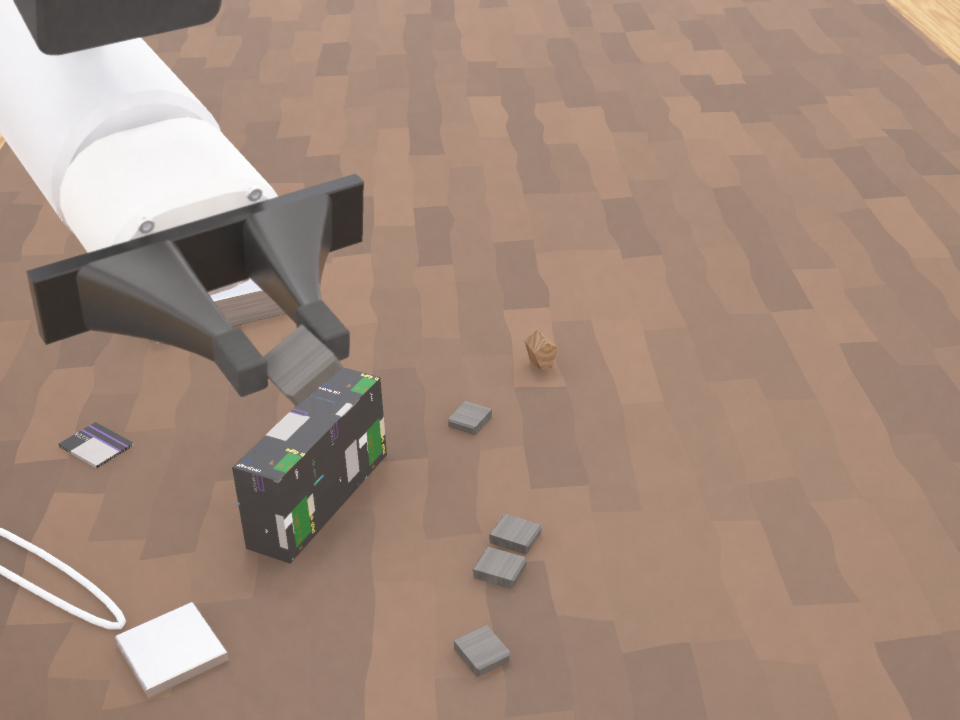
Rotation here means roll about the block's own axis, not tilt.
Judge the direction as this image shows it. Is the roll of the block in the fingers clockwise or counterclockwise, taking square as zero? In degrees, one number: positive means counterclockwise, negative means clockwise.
25
